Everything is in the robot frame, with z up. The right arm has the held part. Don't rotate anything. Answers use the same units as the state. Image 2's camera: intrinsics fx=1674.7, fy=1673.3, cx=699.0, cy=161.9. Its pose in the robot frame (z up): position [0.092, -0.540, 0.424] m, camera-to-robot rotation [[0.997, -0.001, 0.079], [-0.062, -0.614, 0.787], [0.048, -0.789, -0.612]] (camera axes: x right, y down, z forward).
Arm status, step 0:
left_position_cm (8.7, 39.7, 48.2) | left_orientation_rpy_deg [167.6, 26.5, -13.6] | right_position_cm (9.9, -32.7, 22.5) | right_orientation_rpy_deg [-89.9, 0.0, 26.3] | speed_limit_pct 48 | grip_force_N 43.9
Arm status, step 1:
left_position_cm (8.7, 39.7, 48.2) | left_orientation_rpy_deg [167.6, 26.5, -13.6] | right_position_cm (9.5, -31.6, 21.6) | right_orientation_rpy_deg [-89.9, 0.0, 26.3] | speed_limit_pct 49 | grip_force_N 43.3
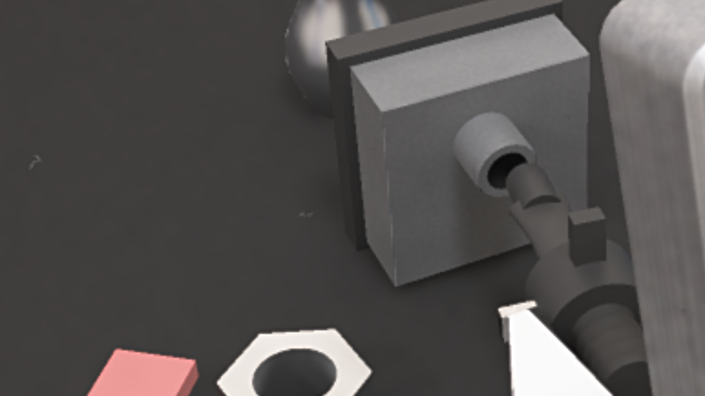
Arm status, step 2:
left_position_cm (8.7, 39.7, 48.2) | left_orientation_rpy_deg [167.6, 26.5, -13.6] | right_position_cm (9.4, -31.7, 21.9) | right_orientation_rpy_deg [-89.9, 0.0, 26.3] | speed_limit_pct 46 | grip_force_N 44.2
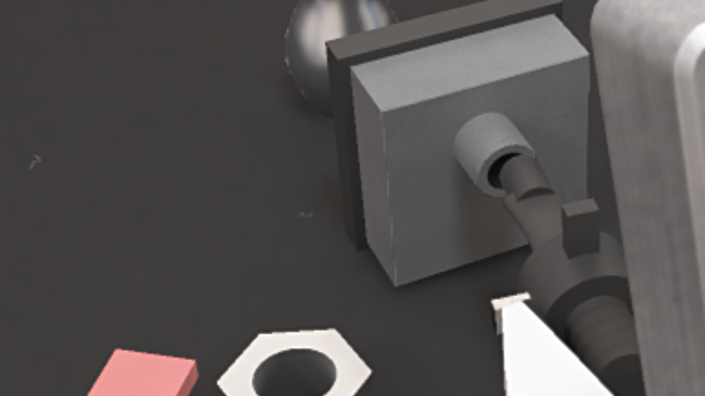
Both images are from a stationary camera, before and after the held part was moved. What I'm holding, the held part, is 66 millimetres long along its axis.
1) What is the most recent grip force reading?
44.2 N
